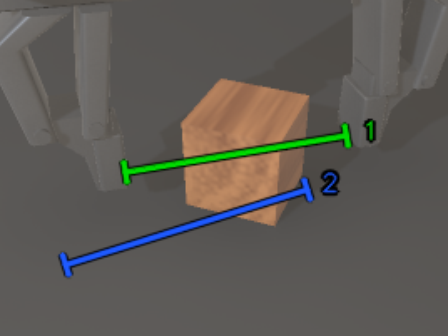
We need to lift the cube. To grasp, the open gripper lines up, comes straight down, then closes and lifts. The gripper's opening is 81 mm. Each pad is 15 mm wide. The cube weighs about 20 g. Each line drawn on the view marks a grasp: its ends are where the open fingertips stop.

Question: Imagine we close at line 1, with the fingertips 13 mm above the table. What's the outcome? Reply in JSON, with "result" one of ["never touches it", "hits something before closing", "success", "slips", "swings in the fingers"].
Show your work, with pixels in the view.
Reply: Open fingertips: (125, 172) and (346, 135)
Way in: clear.
The fingers overlap it by 19 mm from their tips.
Width at the pads: 44 mm
Once gripped, the pads press on it head-on.
Weight: about 20 g
Center of mass: (247, 150), 4 mm horizontally from the middle of where it's gripped
The pads can hold that.
Answer: {"result": "success"}
